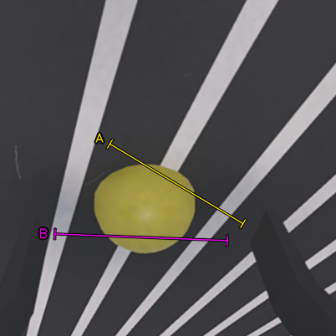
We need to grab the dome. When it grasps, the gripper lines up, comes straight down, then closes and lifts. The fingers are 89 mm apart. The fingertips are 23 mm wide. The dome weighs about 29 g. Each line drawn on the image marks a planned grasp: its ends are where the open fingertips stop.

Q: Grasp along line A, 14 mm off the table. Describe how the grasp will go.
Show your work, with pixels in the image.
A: Open fingertips: (109, 143) and (243, 223)
Way in: clear.
The fingers overlap it by 7 mm from their tips.
They meet a corner or a slope.
That's too steep for friction to hold.
Answer: It slips out as the fingers close.
